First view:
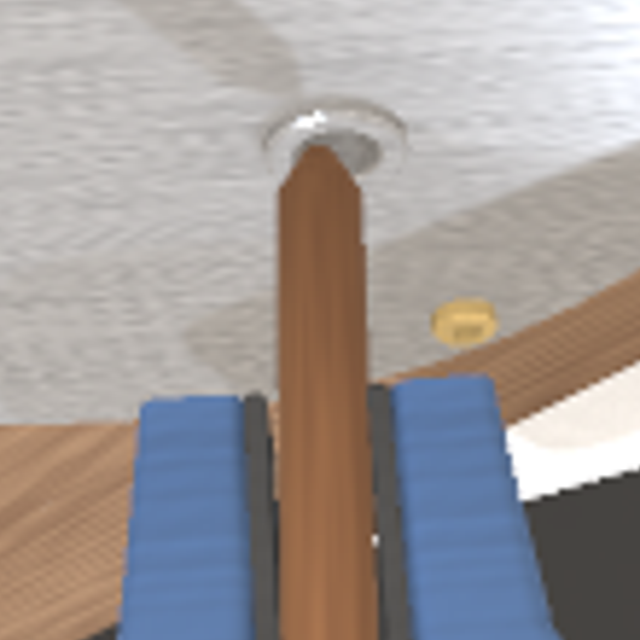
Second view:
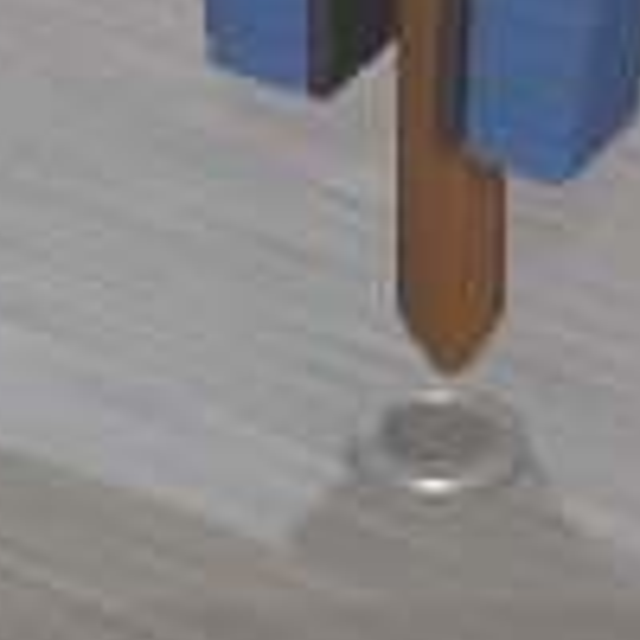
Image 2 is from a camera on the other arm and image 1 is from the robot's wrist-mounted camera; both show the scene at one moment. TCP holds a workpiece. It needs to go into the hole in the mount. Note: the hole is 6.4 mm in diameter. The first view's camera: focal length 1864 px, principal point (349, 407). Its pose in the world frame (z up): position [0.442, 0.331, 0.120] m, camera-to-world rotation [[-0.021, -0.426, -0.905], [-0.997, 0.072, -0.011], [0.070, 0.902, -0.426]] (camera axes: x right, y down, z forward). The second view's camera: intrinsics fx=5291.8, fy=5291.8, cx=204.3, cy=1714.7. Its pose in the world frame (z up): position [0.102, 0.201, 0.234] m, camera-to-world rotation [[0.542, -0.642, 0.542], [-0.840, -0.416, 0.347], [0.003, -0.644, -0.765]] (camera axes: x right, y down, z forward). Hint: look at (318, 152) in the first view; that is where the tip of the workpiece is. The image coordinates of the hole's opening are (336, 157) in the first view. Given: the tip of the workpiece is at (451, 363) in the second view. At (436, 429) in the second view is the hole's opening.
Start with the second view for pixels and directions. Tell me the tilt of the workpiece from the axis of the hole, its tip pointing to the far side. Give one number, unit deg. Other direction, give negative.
-1.4
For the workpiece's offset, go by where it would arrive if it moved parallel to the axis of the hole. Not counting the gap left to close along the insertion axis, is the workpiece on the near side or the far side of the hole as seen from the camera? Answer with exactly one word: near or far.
far
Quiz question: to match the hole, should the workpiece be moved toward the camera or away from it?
Toward it
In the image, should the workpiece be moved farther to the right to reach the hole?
No
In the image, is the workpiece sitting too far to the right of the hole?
Yes
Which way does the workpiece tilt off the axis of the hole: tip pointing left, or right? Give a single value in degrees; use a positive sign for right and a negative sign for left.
+2.1
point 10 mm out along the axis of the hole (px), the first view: (346, 276)
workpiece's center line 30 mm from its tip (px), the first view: (327, 546)
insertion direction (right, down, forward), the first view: [-0.07, -0.90, 0.43]
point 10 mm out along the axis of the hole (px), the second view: (443, 283)
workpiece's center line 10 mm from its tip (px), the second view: (451, 214)
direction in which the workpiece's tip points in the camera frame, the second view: [0.03, 0.66, 0.75]
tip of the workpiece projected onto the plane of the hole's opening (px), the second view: (449, 389)
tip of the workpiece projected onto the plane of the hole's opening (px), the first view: (316, 130)
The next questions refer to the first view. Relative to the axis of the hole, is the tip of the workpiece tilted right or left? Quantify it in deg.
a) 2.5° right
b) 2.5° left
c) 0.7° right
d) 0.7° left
a
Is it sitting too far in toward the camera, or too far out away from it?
Too far in toward the camera
